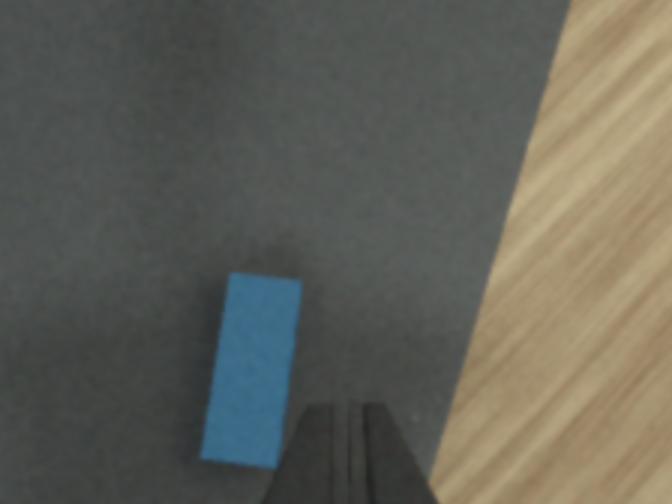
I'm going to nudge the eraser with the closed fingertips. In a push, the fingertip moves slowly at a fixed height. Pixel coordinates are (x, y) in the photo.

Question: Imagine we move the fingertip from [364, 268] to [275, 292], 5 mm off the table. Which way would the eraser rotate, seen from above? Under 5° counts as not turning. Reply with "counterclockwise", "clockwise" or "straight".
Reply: counterclockwise
